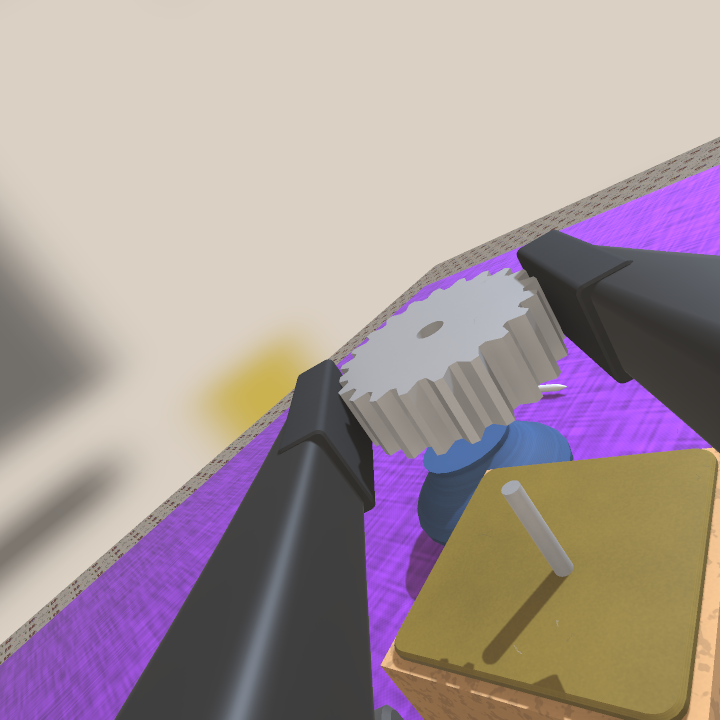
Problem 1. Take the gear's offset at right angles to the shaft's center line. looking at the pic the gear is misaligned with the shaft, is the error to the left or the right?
to the right

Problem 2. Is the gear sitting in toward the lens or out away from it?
in

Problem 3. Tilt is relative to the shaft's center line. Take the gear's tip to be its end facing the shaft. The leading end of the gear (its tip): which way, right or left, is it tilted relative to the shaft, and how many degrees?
Left, 2°

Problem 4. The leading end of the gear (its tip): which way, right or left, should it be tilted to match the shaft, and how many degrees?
Right, 2°

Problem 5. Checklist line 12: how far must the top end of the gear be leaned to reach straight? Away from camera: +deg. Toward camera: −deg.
6°

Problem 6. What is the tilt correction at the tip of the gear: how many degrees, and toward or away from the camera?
6° toward the camera

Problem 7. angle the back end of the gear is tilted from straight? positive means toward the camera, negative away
+6°
